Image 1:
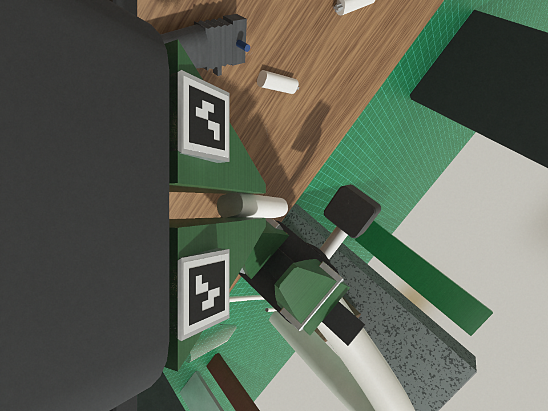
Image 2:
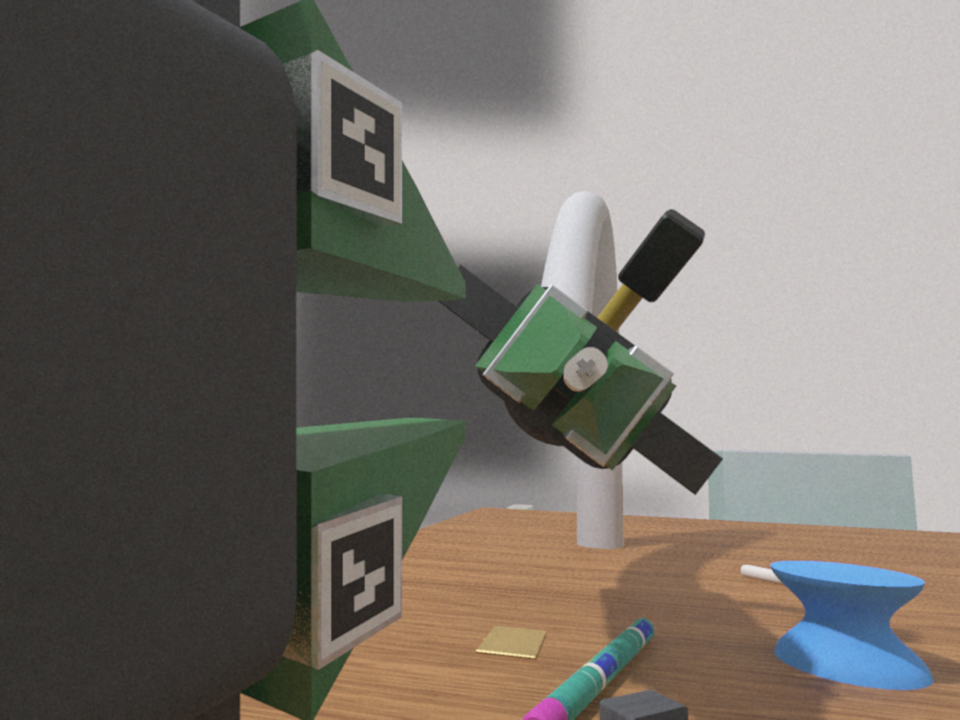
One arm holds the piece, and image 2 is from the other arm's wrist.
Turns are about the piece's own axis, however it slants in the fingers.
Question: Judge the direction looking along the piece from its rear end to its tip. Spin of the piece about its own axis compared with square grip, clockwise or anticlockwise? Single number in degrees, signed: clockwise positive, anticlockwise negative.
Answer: -12
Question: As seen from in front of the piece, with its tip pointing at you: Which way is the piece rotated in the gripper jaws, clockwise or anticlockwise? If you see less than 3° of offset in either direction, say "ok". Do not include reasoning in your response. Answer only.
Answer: clockwise
